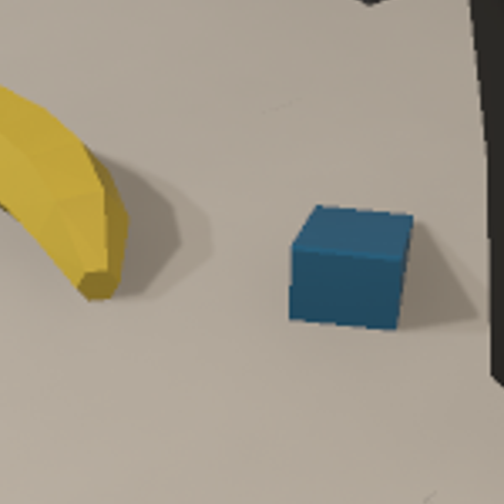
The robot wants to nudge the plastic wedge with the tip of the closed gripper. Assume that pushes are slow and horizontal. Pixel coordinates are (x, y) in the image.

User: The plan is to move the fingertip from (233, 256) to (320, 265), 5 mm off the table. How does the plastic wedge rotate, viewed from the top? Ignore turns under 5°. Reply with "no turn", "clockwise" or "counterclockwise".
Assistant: no turn
